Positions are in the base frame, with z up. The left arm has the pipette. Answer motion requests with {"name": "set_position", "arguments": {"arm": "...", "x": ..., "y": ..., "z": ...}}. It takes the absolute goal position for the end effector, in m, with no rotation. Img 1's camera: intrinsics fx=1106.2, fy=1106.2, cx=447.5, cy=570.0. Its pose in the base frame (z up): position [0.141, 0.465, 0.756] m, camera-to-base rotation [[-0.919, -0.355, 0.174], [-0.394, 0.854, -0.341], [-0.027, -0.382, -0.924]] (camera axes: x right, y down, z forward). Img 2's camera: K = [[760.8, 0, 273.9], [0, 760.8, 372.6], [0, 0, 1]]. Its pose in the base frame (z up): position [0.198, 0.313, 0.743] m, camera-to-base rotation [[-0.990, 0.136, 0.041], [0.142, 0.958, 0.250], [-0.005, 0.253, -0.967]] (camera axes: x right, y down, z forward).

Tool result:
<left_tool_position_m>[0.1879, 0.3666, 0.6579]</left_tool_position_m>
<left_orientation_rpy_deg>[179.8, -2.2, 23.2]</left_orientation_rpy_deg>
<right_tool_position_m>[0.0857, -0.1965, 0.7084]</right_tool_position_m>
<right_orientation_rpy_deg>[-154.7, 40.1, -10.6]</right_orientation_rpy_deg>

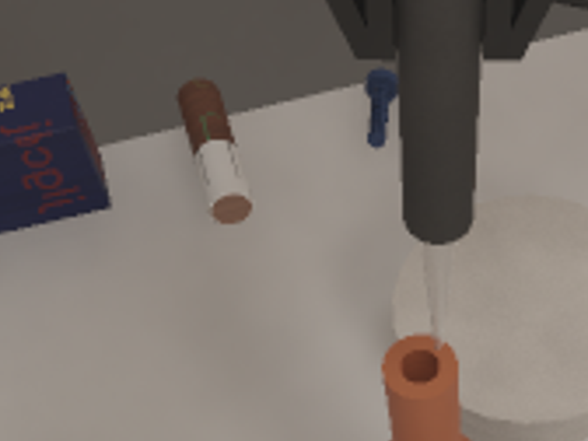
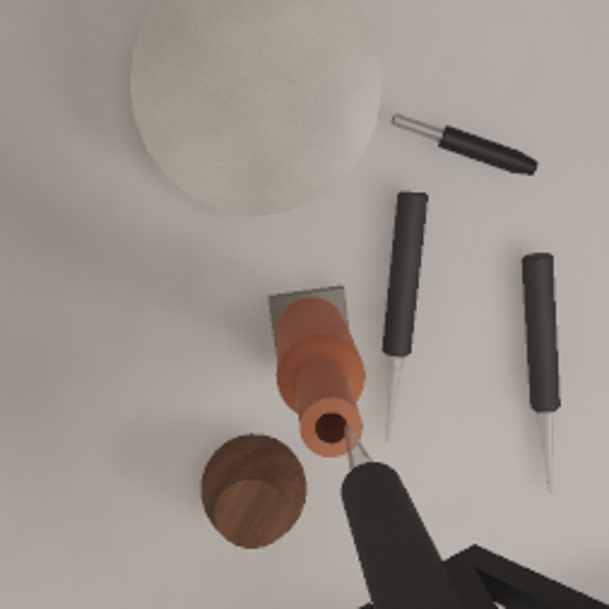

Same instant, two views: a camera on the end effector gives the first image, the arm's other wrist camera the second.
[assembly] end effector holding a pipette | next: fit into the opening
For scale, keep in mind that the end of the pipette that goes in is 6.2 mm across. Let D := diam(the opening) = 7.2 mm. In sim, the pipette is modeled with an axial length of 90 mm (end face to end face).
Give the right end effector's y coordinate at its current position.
-0.1965
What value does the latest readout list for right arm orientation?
[-154.7, 40.1, -10.6]
